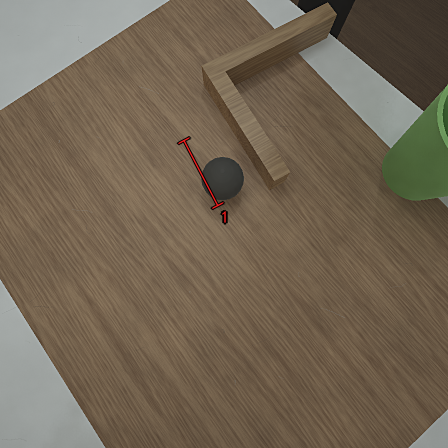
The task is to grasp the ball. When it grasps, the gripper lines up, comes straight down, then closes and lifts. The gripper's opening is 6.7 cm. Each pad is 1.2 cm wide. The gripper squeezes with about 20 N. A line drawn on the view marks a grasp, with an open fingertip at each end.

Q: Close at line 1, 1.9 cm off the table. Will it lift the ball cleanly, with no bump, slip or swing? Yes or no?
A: No
